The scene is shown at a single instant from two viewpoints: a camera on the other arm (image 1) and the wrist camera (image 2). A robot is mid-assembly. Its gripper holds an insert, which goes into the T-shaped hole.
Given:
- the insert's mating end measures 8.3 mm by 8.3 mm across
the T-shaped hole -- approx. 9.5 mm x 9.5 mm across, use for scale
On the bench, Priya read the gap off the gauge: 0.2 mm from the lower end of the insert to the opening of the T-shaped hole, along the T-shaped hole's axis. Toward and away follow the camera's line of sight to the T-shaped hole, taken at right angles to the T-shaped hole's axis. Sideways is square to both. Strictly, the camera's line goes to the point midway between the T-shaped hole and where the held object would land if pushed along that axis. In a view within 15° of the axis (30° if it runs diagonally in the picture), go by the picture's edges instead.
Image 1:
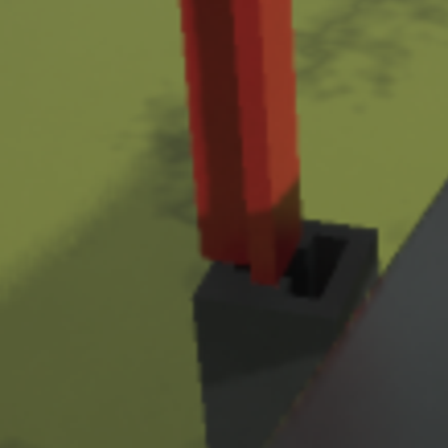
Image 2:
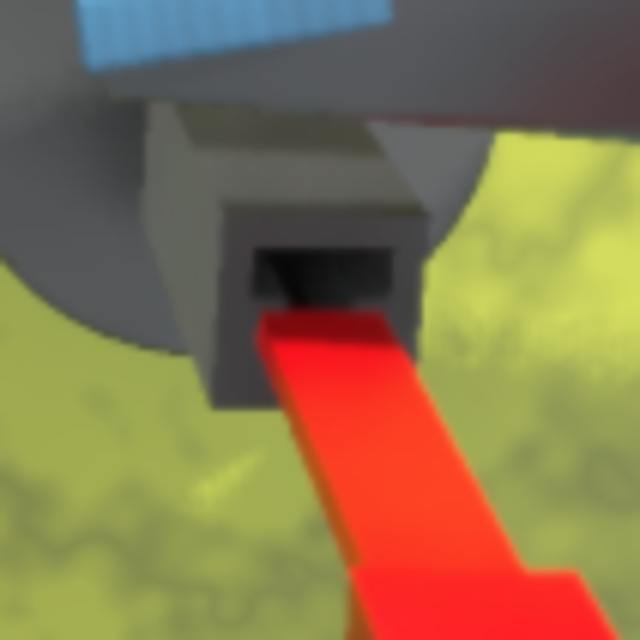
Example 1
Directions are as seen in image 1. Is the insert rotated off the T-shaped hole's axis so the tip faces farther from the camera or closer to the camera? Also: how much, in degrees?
0°

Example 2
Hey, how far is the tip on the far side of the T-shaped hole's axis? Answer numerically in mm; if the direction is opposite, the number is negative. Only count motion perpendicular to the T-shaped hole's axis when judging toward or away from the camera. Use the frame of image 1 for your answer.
1.3

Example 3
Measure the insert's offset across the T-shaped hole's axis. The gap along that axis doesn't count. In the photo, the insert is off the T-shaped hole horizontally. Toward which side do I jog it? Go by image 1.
The right side

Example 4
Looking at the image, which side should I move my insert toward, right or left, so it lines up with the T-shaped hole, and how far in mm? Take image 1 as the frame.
Right, 3.7 mm
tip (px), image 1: [248, 255]
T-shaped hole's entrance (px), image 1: [287, 262]
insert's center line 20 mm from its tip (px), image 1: [236, 76]
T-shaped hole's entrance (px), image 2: [318, 314]
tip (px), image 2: [316, 369]
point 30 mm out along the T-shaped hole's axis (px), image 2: [393, 461]
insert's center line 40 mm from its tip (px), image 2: [414, 583]
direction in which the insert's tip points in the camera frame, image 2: [0.06, -0.33, 0.94]
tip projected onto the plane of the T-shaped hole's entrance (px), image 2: [316, 368]
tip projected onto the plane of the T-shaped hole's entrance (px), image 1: [248, 256]
